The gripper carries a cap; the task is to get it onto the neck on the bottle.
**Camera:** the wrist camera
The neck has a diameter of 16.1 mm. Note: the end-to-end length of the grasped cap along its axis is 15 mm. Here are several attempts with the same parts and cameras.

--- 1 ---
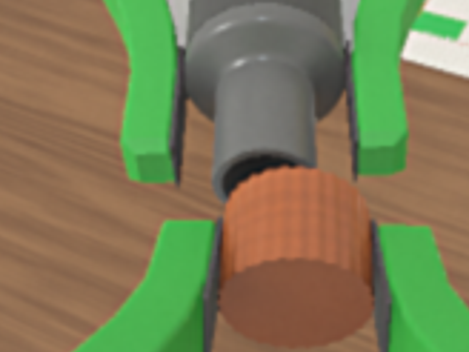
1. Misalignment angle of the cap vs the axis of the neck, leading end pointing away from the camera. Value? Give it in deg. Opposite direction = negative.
+1
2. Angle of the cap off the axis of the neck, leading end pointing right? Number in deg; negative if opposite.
+2
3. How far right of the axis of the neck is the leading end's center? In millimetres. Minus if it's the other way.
+4.7
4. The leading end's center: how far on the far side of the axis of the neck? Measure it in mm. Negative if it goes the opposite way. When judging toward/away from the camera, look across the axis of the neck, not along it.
-0.1
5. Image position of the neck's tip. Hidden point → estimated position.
(265, 184)
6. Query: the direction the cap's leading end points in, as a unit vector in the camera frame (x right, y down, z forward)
[0.02, -0.70, 0.71]
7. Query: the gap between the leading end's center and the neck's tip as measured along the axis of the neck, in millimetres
6.3

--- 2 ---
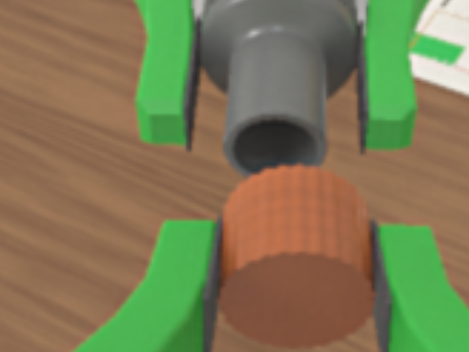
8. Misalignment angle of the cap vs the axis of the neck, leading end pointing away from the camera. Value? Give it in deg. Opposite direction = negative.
+3
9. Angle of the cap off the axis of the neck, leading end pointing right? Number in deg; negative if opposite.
-1
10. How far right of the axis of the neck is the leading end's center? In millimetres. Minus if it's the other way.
+3.4
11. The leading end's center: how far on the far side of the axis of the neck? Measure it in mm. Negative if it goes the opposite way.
+1.4
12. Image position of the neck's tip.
(274, 150)
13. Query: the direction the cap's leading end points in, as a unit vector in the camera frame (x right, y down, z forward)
[0.00, -0.67, 0.74]
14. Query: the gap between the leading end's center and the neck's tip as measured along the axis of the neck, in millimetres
12.1

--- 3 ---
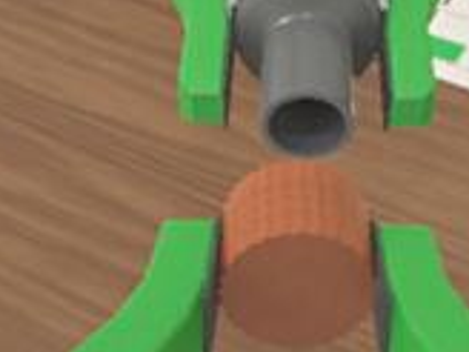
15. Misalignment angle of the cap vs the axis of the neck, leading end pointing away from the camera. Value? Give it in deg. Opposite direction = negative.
+11
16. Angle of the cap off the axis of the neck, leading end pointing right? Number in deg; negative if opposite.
-2
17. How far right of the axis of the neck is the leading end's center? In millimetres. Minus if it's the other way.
-1.8
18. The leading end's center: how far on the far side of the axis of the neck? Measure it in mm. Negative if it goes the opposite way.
-4.0
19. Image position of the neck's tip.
(307, 126)
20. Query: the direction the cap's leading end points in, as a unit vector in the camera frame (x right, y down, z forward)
[-0.02, -0.56, 0.83]
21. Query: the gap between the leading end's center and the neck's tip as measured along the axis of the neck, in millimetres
23.5

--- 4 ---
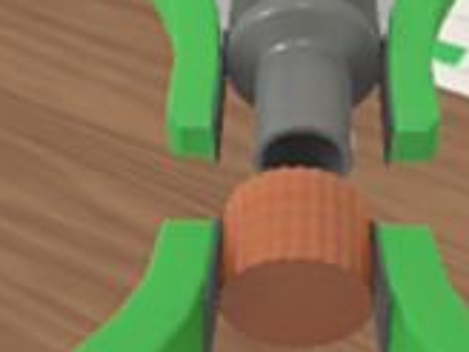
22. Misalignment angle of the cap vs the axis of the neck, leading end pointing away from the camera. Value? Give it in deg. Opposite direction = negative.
0
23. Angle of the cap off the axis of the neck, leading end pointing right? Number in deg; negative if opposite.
0
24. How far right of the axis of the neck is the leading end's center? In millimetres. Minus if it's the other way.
-0.8
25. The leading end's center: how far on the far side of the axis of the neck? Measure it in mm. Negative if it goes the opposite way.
-2.4
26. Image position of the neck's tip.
(302, 162)
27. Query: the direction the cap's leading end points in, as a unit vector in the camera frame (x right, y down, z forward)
[0.02, -0.70, 0.71]
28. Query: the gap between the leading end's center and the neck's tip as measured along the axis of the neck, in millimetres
13.2

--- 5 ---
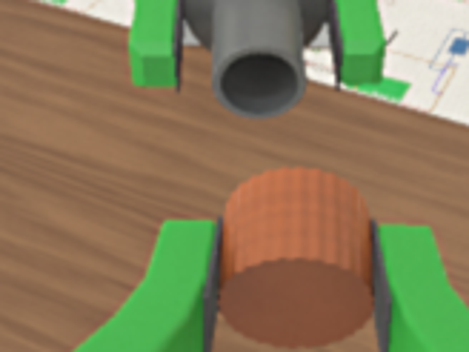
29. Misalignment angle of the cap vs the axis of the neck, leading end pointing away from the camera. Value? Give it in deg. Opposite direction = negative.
-3
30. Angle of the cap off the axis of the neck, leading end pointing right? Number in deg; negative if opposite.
+4
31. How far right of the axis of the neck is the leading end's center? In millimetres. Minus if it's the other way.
+4.6
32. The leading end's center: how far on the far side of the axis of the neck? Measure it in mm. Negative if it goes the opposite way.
+1.9
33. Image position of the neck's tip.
(259, 84)
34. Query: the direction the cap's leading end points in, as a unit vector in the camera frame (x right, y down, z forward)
[0.02, -0.70, 0.71]
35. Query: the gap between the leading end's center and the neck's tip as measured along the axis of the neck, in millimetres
29.1
